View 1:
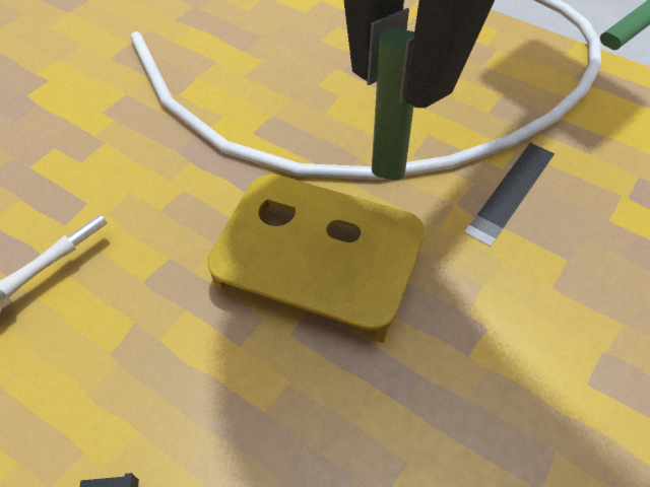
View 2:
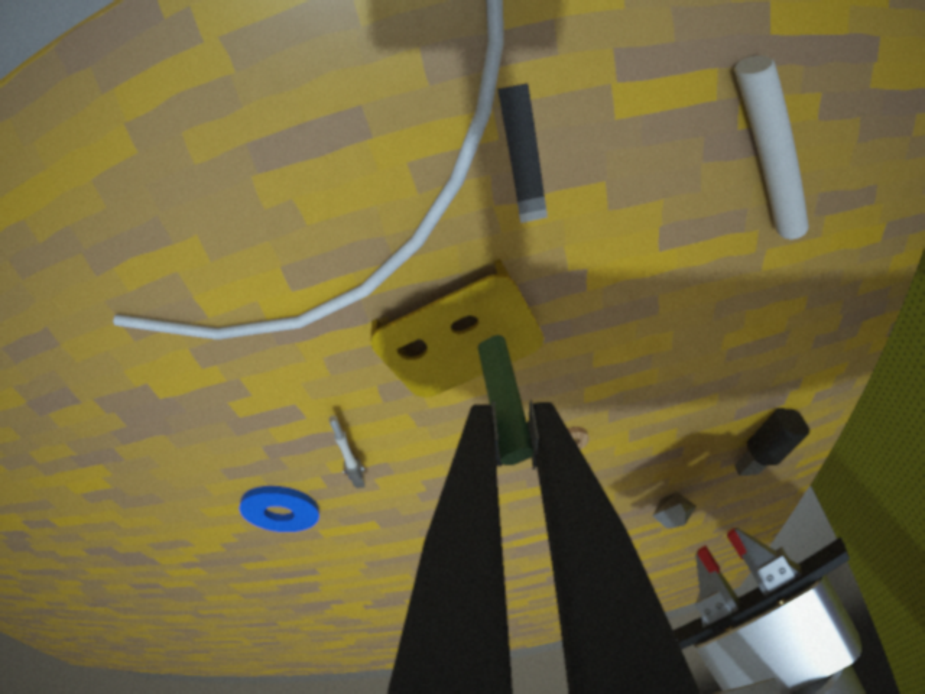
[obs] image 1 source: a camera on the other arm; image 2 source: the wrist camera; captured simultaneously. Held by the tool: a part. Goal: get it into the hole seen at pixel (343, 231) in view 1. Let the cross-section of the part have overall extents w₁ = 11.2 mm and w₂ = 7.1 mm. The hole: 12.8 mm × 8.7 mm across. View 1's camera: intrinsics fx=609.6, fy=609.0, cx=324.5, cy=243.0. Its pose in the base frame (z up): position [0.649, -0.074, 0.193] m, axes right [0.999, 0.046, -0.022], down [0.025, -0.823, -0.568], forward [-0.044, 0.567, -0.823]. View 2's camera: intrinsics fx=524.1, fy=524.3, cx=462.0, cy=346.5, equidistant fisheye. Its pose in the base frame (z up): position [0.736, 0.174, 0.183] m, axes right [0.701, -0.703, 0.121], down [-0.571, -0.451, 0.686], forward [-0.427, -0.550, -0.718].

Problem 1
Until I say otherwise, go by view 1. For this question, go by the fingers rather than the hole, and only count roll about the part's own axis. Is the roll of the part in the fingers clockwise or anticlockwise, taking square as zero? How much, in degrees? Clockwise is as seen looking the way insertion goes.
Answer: Anticlockwise, 30°
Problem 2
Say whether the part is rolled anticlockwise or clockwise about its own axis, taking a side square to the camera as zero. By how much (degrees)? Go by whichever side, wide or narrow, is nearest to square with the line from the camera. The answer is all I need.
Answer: Clockwise, 9°
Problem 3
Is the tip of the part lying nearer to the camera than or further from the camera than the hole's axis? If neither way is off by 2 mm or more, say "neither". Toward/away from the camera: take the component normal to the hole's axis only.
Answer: Further
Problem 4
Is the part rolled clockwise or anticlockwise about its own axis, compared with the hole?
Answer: Anticlockwise
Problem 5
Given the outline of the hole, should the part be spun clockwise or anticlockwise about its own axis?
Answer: Clockwise
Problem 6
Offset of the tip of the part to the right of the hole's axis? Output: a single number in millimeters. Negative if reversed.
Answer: 14.2
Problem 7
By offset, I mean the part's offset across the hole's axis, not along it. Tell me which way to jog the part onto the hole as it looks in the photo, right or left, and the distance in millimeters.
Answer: Left, 14.2 millimeters
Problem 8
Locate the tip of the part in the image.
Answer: [388, 170]
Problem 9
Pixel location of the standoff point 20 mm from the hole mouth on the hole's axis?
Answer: [343, 195]
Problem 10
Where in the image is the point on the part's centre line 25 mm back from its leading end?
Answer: [393, 113]
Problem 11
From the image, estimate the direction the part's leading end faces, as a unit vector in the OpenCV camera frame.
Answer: [0.02, 0.57, 0.82]
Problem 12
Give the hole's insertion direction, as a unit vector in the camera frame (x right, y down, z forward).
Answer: [0.02, 0.57, 0.82]
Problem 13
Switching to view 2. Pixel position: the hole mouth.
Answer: [464, 325]
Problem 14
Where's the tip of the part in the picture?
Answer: [491, 344]
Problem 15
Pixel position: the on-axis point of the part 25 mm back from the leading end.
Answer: [503, 394]
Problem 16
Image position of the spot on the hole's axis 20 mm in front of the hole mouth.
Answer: [470, 357]
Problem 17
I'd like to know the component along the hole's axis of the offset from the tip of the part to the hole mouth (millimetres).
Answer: 27.5 mm
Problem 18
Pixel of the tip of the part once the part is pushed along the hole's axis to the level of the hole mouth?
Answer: [480, 299]
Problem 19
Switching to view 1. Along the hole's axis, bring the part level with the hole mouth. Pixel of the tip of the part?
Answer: [383, 221]
